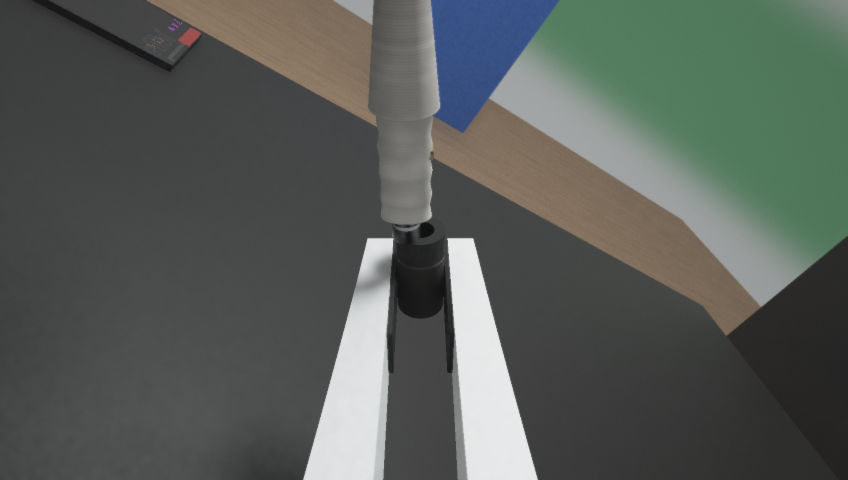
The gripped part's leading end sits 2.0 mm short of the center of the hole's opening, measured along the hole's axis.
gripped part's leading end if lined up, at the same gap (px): [420, 222]
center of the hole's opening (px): [420, 229]
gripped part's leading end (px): [406, 236]
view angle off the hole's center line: 54°
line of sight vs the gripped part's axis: 53°
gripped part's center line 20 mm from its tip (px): [405, 157]
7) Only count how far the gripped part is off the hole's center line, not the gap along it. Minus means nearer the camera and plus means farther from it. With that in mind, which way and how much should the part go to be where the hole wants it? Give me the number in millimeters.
+5.2 mm
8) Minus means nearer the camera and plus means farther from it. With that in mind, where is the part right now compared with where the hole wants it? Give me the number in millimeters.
-5.2 mm
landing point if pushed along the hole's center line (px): [406, 243]
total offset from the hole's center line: 6.1 mm
